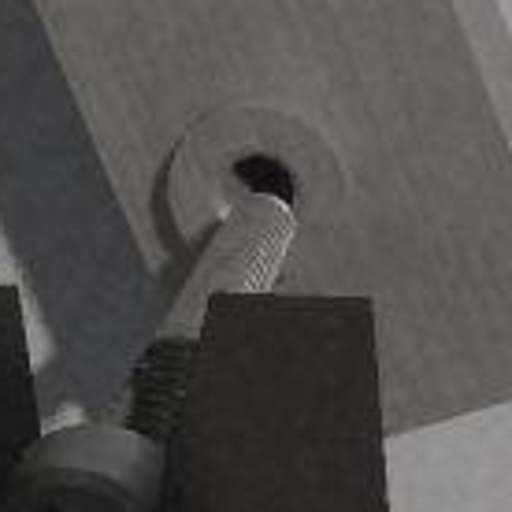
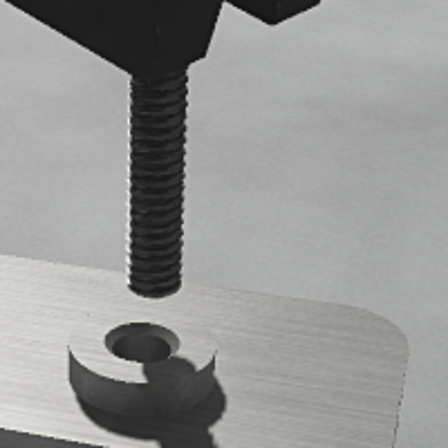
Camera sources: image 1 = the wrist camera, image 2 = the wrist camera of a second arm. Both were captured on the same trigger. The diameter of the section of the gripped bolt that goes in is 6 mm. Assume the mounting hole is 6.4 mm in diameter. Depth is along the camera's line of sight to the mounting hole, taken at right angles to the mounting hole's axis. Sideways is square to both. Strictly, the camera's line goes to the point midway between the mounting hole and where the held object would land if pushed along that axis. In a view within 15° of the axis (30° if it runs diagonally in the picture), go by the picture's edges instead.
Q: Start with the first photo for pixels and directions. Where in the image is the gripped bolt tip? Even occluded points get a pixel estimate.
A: (263, 224)
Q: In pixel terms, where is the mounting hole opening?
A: (256, 194)
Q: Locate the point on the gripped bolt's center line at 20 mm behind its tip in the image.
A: (198, 343)
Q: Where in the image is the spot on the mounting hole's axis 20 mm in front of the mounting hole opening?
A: (203, 300)
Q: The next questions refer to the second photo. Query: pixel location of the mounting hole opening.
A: (142, 342)
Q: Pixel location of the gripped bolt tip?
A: (153, 285)
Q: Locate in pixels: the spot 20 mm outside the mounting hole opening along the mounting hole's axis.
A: (148, 173)
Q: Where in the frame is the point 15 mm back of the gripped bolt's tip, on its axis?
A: (156, 158)
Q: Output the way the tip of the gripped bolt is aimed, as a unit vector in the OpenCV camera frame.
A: [0.04, 0.84, 0.54]
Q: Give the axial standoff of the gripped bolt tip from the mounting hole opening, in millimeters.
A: 6.2
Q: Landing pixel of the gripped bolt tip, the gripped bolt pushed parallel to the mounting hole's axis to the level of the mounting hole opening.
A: (151, 335)
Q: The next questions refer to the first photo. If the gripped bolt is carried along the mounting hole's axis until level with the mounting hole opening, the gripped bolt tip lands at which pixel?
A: (276, 195)
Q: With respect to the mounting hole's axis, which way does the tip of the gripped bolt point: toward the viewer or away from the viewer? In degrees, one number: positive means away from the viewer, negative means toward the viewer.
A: -1.0
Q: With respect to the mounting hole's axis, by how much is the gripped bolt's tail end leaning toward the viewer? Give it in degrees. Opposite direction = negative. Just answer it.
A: -1.0
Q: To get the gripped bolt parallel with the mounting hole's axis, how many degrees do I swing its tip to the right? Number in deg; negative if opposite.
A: -1.9
